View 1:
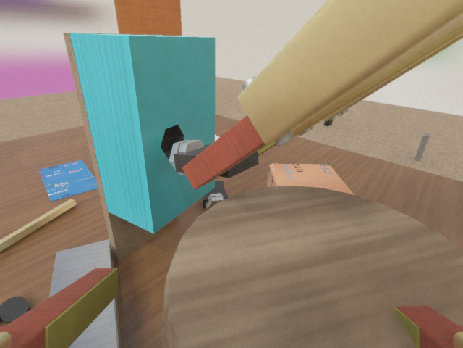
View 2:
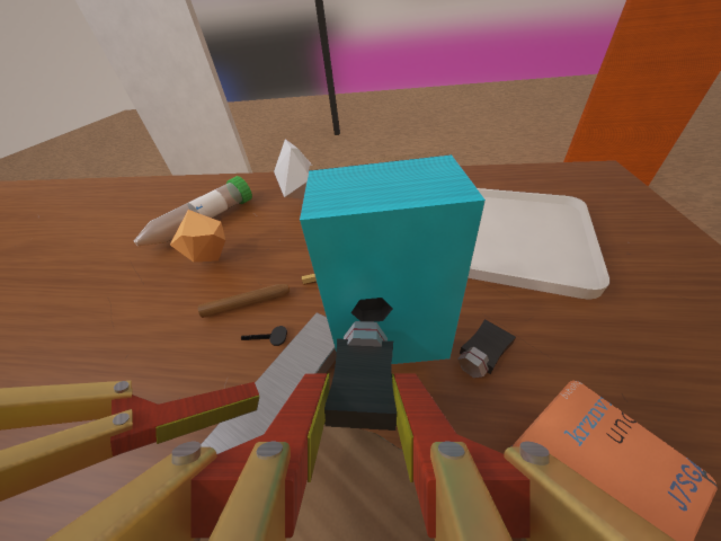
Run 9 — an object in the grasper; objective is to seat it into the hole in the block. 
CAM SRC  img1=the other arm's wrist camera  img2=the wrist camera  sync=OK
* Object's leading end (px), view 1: (182, 156)
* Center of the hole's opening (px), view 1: (173, 141)
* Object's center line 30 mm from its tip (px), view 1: (230, 160)
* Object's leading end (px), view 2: (365, 335)
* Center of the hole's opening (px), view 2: (371, 310)
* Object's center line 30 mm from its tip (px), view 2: (361, 400)
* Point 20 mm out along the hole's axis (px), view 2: (376, 352)
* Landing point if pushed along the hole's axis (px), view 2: (364, 318)
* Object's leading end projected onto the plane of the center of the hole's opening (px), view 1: (168, 153)
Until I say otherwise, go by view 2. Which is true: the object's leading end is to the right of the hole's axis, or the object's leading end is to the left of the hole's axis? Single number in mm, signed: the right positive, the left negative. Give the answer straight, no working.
-3.5
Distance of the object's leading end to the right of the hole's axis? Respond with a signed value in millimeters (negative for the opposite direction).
-3.5
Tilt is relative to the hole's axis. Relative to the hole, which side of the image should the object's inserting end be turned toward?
Left
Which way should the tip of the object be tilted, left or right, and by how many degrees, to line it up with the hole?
Left, 5 degrees
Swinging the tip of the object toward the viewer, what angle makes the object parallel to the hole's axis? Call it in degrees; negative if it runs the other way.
13
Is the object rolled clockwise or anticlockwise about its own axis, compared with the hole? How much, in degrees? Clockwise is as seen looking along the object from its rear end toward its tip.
Clockwise, 5 degrees
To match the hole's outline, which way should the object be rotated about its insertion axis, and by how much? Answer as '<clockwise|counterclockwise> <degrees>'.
counterclockwise 5
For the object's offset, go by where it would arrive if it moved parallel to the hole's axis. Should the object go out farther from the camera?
No
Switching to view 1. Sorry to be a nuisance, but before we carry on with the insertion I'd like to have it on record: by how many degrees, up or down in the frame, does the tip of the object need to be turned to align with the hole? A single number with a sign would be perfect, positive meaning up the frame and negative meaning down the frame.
+9°
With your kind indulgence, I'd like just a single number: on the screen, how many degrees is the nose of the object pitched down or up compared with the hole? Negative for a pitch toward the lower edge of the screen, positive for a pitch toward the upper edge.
-9°
